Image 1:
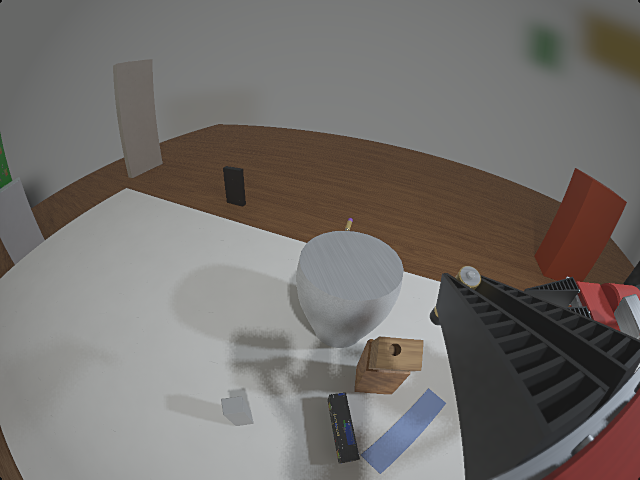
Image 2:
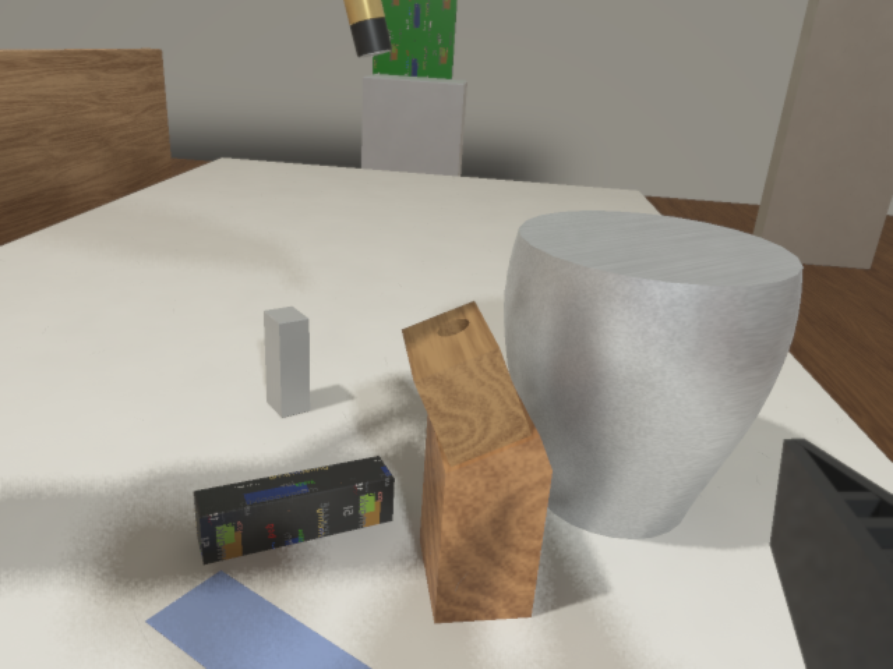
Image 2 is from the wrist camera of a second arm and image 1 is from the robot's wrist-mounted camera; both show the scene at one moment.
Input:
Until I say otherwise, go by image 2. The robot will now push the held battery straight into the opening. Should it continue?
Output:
No. Swing the held battery's back end 8° left and 6° toward the camera, pivoting on its tip. Move the held battery 7.9 mm left and 1.9 mm toward the camera. Then slide it straight in.
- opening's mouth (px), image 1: (395, 349)
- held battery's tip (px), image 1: (438, 317)
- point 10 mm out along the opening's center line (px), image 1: (398, 348)
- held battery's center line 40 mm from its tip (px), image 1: (466, 280)
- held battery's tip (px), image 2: (375, 54)
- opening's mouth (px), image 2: (453, 327)
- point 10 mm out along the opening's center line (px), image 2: (443, 302)
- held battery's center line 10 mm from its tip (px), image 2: (366, 17)
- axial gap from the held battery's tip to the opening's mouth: 90.1 mm
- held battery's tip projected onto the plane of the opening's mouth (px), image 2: (474, 317)
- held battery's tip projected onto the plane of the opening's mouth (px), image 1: (394, 340)
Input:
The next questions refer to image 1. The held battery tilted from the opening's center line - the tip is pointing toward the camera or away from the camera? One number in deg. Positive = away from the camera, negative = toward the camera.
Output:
1
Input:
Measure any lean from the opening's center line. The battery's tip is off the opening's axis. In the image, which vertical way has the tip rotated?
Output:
Down
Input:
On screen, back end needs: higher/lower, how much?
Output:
Lower, 10°
